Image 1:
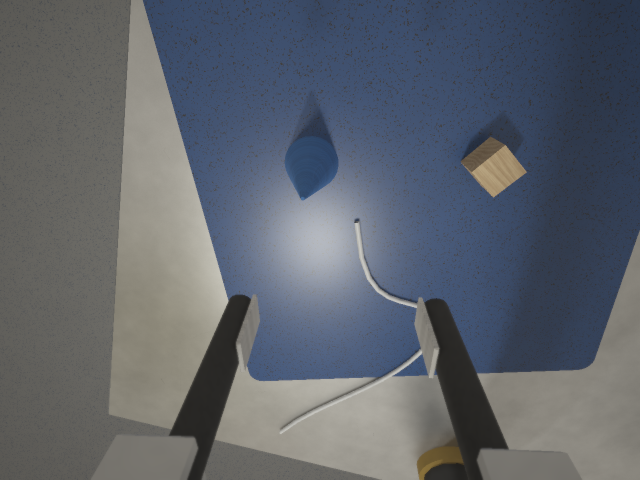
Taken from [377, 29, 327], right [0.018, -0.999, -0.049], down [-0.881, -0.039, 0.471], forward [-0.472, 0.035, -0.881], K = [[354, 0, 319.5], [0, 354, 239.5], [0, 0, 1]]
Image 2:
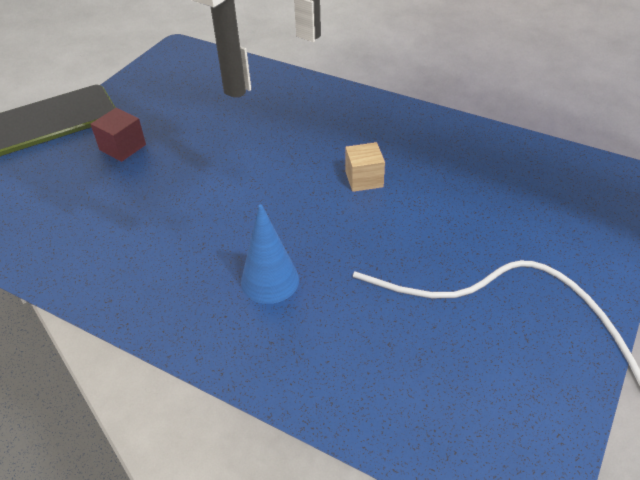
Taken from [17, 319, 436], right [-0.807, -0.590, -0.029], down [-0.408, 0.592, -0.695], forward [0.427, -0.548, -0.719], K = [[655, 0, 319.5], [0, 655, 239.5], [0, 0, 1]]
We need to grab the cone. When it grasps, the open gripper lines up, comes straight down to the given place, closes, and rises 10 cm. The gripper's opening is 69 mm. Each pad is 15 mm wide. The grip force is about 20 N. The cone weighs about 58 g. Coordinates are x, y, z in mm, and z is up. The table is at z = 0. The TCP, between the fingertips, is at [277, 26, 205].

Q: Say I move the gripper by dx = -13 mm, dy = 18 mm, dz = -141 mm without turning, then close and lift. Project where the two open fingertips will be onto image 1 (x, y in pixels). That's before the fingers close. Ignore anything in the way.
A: [272, 208] and [357, 209]

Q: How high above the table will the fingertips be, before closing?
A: 64 mm

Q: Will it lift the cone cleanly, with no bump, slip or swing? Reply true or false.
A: false
